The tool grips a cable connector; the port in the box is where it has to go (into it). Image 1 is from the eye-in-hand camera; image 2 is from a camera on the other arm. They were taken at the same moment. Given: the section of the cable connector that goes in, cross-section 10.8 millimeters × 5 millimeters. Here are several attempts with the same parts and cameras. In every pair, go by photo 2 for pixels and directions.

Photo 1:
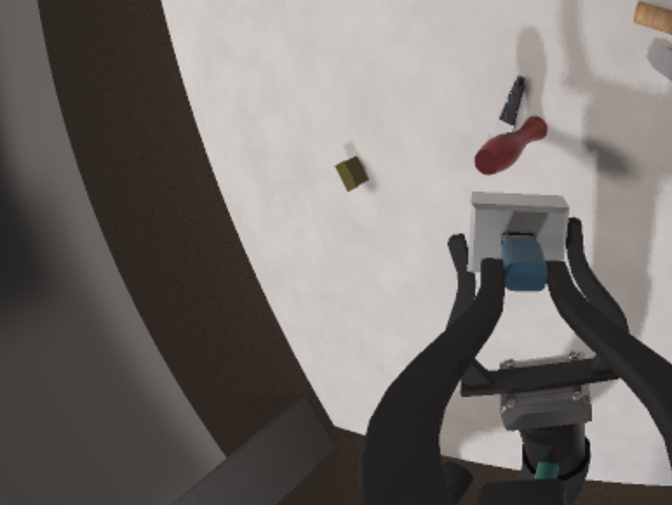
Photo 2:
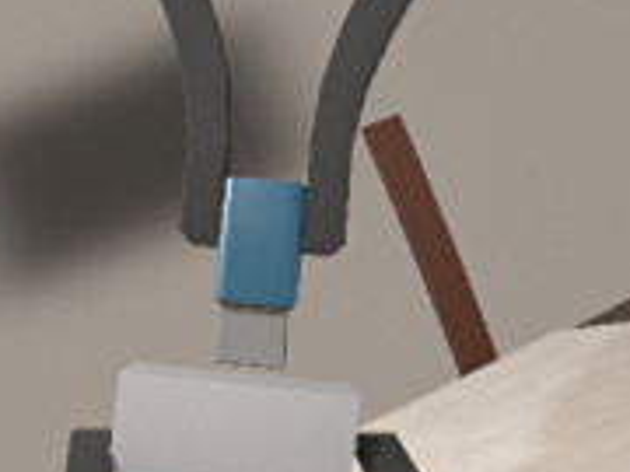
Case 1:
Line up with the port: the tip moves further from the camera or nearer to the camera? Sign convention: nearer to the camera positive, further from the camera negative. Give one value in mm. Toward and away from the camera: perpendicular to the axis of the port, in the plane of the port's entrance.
0.0

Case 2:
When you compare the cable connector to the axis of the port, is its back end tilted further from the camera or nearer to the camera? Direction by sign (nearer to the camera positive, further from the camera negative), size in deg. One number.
0

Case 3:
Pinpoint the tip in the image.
(249, 365)

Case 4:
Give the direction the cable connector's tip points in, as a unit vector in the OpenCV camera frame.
[-0.11, 0.99, -0.12]

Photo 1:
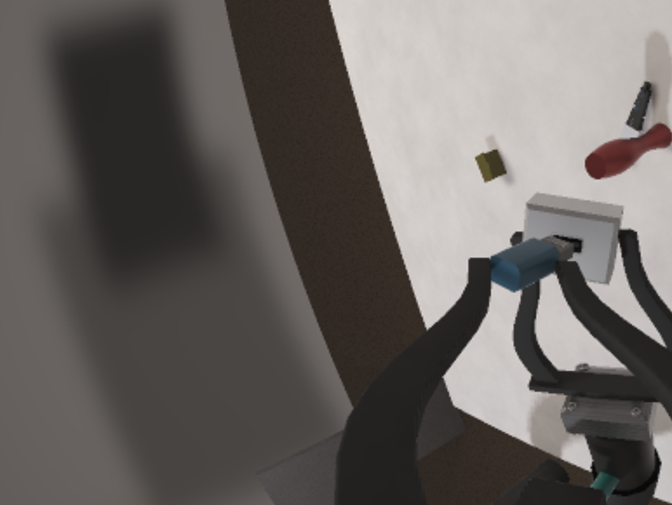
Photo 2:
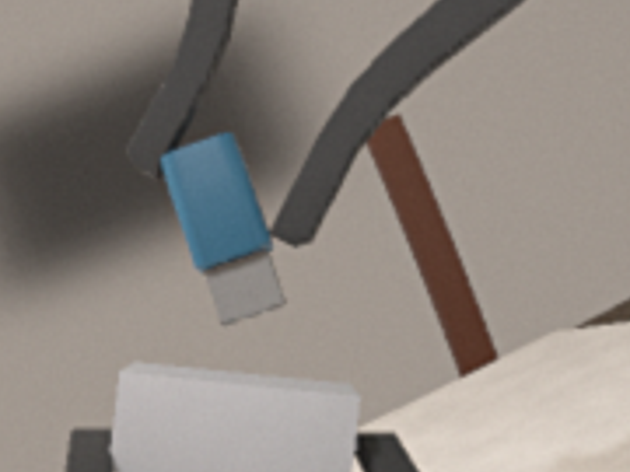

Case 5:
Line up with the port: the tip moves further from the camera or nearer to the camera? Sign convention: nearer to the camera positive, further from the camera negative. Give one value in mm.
+2.8

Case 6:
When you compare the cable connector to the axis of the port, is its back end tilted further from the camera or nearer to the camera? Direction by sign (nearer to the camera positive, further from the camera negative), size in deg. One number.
-1

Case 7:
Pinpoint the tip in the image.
(254, 315)

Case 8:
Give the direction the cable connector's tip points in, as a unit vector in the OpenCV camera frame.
[0.29, 0.94, -0.18]

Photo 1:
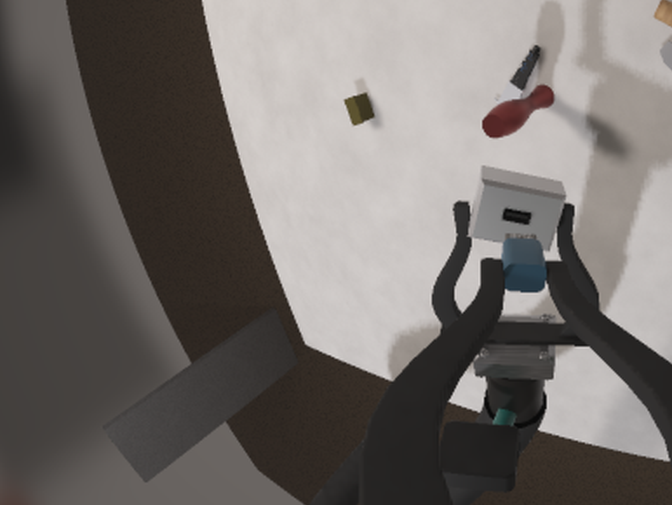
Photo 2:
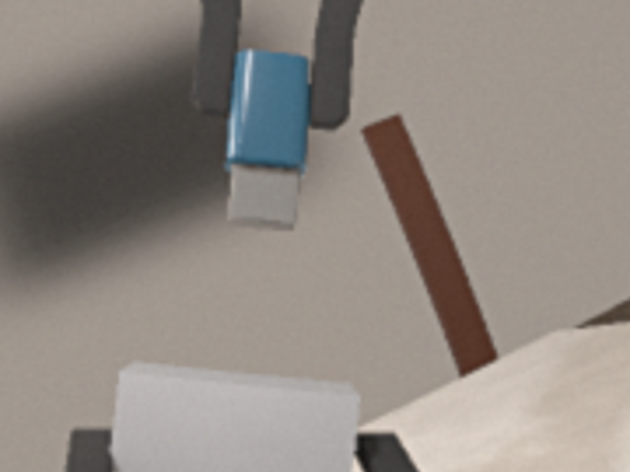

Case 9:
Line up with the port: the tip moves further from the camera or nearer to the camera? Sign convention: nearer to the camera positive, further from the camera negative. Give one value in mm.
+2.7

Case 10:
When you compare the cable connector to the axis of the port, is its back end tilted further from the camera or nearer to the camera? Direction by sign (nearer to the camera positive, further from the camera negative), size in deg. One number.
-6

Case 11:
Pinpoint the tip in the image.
(261, 225)

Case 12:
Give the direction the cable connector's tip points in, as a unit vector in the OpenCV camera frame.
[-0.11, 0.97, -0.22]

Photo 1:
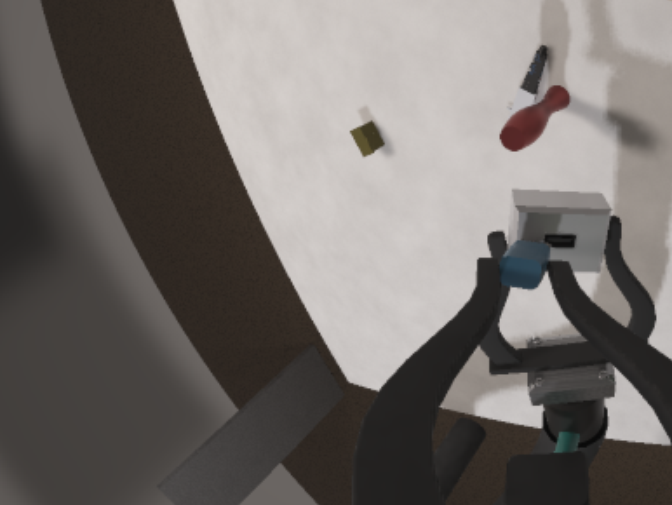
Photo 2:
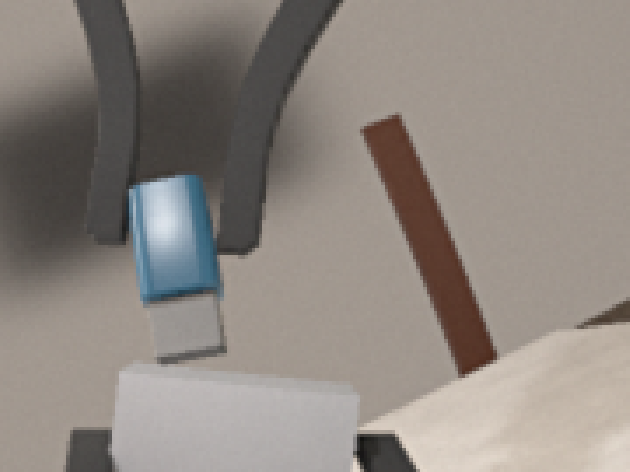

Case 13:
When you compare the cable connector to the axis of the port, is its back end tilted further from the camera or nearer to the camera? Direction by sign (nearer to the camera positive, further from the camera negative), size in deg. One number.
-15

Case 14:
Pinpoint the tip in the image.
(191, 356)

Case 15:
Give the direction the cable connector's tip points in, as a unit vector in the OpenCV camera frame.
[0.11, 0.91, -0.39]

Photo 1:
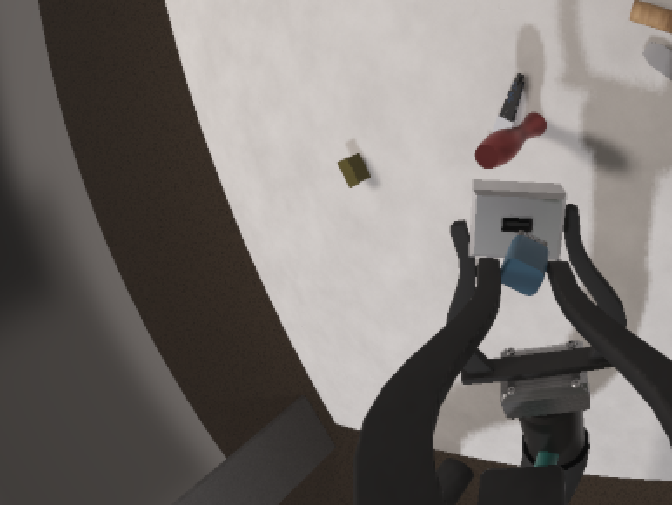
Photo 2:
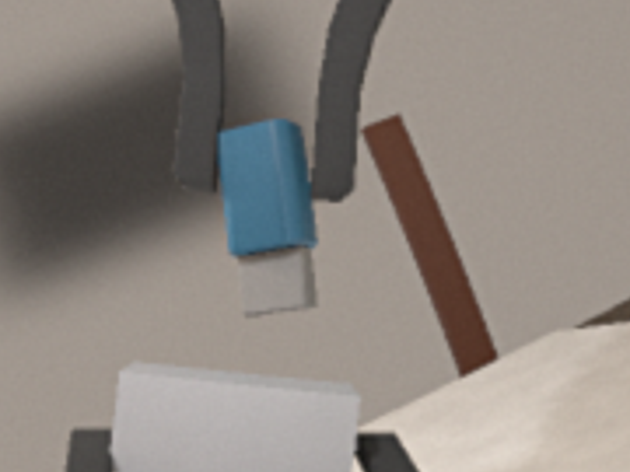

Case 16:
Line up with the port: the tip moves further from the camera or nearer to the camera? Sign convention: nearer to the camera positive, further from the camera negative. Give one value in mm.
-2.7

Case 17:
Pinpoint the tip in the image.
(280, 311)

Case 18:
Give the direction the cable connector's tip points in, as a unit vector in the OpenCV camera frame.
[0.09, 0.99, -0.14]

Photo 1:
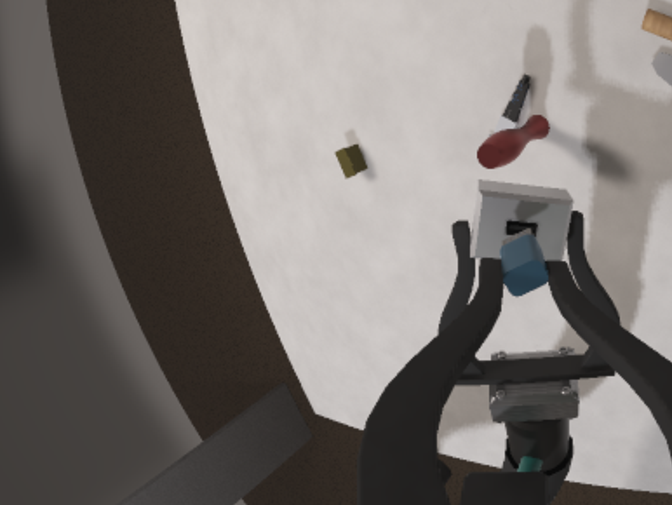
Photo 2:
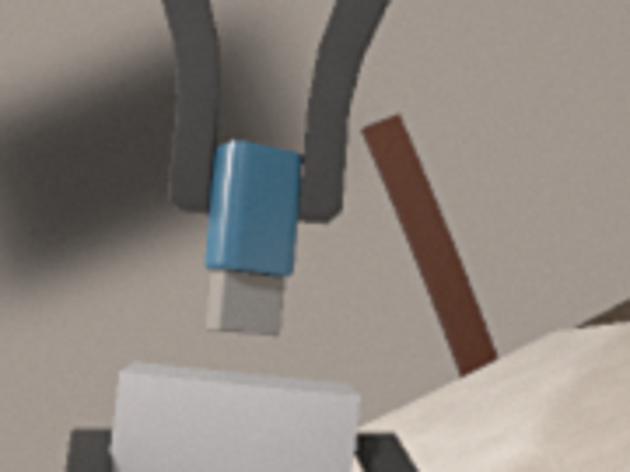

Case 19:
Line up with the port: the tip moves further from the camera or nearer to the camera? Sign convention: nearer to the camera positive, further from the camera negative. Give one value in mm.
-1.7

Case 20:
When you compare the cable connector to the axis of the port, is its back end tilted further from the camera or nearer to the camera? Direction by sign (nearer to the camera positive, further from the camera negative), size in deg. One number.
+2

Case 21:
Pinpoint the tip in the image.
(243, 333)

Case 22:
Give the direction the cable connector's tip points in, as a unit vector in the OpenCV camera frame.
[-0.10, 0.99, -0.08]
